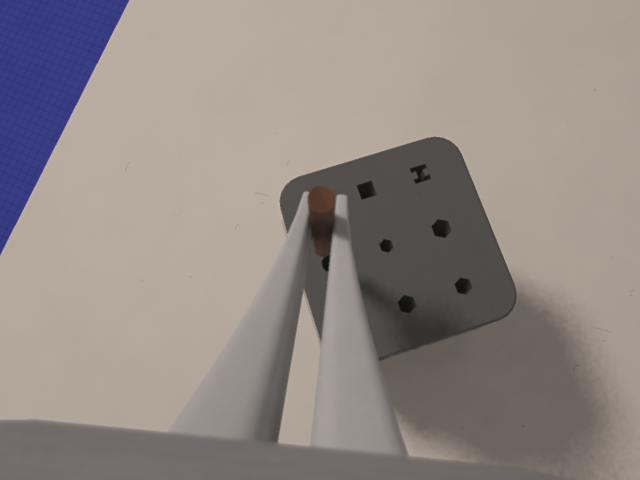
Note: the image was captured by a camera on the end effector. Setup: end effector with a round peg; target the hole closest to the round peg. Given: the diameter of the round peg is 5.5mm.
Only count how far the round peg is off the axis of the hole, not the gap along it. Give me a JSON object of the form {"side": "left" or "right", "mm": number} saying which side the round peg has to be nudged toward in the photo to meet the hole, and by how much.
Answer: {"side": "right", "mm": 2.2}

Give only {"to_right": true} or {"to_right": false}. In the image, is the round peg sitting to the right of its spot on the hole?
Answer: {"to_right": false}

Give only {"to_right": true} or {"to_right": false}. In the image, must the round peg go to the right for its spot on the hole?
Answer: {"to_right": true}

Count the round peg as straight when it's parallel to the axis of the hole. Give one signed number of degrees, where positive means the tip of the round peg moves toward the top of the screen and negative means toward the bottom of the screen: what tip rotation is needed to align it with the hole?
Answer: -3

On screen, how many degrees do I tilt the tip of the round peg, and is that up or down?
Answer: 3°, down

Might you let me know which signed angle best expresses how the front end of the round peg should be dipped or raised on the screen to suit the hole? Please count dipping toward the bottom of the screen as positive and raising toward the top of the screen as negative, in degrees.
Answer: +3°

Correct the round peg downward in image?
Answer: Yes

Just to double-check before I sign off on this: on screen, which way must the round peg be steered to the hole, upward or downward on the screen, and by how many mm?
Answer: Downward, 1.2 mm
